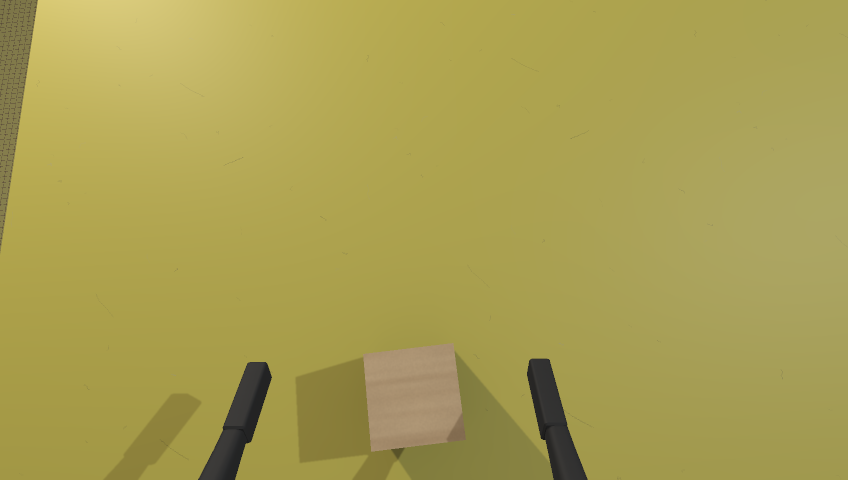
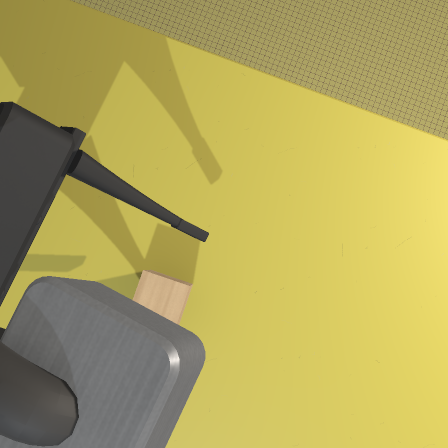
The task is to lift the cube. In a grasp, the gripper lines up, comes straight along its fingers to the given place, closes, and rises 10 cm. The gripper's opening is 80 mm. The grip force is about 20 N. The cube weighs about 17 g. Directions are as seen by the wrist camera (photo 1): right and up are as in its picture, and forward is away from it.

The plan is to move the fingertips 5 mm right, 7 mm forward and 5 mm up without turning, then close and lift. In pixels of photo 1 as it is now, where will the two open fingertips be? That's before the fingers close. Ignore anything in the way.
(291, 347) and (537, 343)

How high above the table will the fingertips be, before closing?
34 mm

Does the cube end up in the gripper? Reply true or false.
false
